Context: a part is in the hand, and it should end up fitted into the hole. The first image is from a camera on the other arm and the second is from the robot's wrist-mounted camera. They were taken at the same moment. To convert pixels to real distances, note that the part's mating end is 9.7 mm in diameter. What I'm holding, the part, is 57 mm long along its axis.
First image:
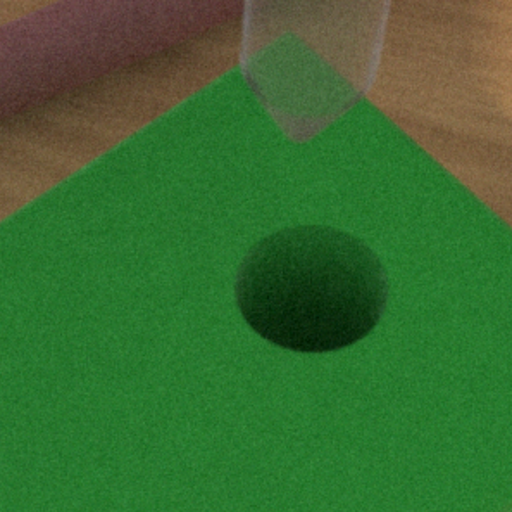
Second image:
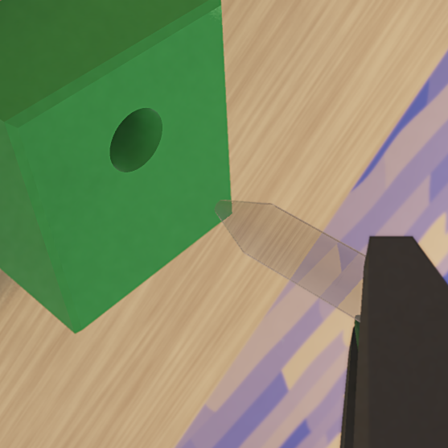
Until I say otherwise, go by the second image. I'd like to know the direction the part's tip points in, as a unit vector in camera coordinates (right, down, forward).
[-0.78, -0.49, 0.39]
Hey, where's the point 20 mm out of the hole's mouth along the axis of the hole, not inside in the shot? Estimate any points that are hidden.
(213, 190)
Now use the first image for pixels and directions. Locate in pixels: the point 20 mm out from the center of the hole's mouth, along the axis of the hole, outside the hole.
(324, 137)
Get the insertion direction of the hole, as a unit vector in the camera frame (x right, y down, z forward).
[0.05, 0.48, 0.88]
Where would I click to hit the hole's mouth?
(311, 287)
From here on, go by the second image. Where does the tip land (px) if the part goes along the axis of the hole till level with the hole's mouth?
(135, 150)
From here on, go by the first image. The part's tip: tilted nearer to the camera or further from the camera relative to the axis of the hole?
further
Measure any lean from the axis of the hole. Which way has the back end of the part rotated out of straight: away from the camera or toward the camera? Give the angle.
Toward the camera, 5°
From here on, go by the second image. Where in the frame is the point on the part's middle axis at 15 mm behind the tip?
(288, 246)
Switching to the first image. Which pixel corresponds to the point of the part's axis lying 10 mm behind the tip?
(310, 48)
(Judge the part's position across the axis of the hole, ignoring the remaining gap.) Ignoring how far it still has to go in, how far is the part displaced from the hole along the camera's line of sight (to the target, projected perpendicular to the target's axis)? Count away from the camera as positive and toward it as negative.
-1 mm
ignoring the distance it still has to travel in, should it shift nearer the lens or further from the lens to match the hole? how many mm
further from the lens, 1 mm
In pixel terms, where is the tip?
(299, 128)
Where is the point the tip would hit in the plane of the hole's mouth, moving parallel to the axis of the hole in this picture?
(288, 294)
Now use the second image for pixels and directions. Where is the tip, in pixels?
(218, 206)
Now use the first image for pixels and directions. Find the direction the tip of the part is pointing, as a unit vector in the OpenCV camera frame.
[0.01, 0.40, 0.92]
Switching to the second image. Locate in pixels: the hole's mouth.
(136, 140)
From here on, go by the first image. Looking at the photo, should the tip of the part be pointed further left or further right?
It should be pointed further right.
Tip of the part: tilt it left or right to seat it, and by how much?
Right by 2°
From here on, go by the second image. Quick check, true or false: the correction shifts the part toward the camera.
True
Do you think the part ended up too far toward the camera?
No
